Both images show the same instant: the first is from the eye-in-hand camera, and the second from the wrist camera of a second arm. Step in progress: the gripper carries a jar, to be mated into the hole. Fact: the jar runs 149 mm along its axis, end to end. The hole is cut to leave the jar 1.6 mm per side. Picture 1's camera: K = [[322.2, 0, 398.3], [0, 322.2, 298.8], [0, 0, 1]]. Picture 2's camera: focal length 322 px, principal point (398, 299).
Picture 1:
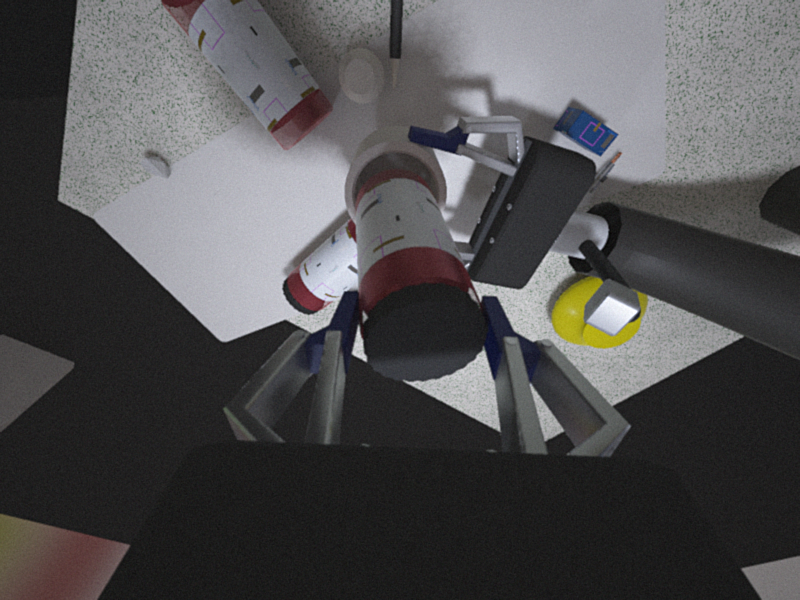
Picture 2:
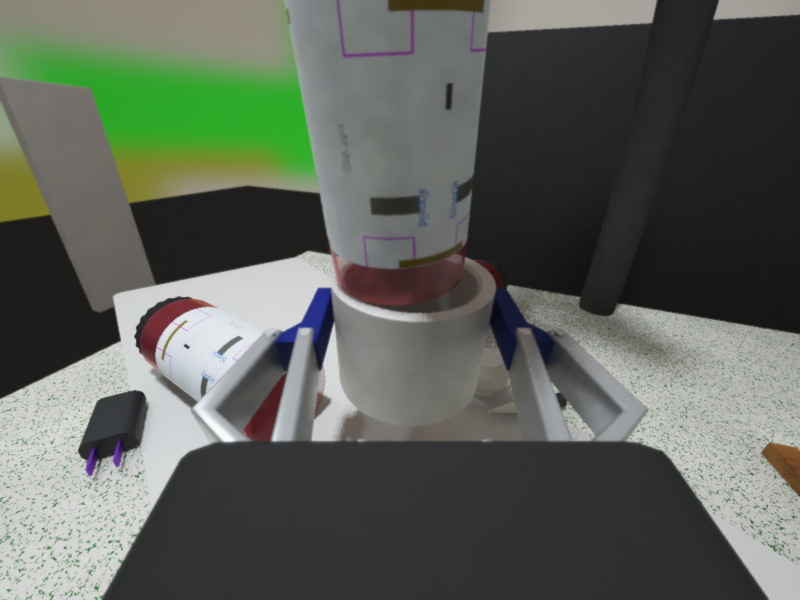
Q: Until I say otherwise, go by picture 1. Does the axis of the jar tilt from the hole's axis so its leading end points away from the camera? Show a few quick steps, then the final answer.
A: Leading end at (394, 207)
50 mm back along its center line: (402, 239)
If it were straight, that would be at (395, 234)
The difference has a component of 5.7 px away from the camera
At about 1.27 px/mm, that's 5.7 / 1.27 = 4.5 mm
Its tail end leans asin(4.5 / 50) = 5° that way, so its leading end points towards the camera
Answer: no
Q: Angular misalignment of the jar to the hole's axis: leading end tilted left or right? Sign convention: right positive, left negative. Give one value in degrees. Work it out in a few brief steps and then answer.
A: Leading end at (394, 207)
50 mm back along its center line: (402, 239)
If it were straight, that would be at (395, 234)
The difference has a component of 6.5 px right
At about 1.39 px/mm, that's 6.5 / 1.39 = 4.7 mm
Its tail end leans asin(4.7 / 50) = 5° that way, so its leading end points left
Answer: -5
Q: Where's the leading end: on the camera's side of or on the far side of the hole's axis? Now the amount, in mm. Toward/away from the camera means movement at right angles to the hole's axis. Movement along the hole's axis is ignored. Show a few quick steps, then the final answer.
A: Picture 1: leading end at (394, 207), hole at (395, 197)
Picture 2: leading end at (399, 269), hole at (412, 276)
Let g be the gap along the axis, d the offset away from picture 1's camera, and s the offset to the right in picture 1
s ≈ -1.0 mm
In picture 1 it looks 8.3 mm out along the axis: 0.34 g + 0.94 d = 8.3
In picture 2 it looks 3.0 mm out along the axis: 0.9 g - 0.15 d - 0.41 s = 3.0
Solving: g = 4.1 mm, d = 7.3 mm
Answer: 7.3 mm to the far side
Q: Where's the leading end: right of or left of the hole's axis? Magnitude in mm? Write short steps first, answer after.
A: Leading end at (394, 207), hole at (395, 197)
Gap along the axis ≈ 4.1 mm
Pushed straight in, it lands at (394, 205)
Its miss has a component of 1.1 px left
Scale that way ≈ 1.19 px/mm
Offset = 1.1 / 1.19 = 0.9 mm
Answer: 0.9 mm left
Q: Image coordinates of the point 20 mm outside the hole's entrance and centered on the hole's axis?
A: (396, 206)
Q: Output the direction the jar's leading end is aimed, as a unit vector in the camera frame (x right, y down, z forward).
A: [-0.11, -0.67, 0.73]
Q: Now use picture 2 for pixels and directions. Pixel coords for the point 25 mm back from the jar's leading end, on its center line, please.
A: (397, 224)
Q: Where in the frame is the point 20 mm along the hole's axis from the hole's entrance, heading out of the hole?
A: (414, 239)
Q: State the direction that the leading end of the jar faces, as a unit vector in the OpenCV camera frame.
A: [0.04, 0.80, 0.60]
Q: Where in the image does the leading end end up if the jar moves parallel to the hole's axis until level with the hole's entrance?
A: (399, 276)
